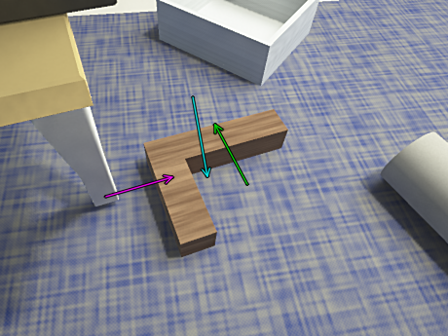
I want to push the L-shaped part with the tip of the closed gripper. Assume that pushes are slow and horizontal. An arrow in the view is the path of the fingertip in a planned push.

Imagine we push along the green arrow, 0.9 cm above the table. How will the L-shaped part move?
It slides, and turns counterclockwise by about 25° (seen from above).
